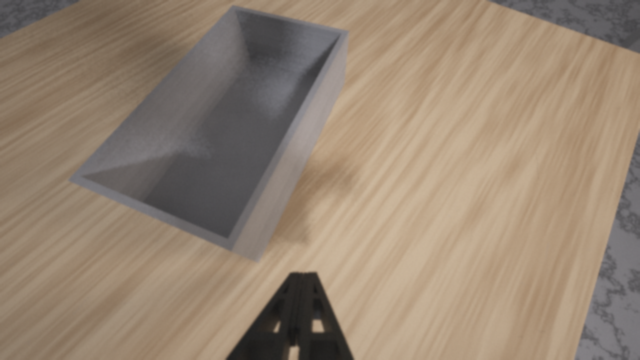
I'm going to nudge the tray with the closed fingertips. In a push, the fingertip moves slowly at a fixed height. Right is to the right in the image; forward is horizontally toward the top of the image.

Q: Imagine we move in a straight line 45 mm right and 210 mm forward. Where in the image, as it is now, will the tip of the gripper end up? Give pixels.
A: [362, 16]

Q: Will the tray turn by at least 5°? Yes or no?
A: No

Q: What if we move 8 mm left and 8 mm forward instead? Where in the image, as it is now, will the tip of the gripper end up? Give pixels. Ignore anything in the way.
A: [287, 261]
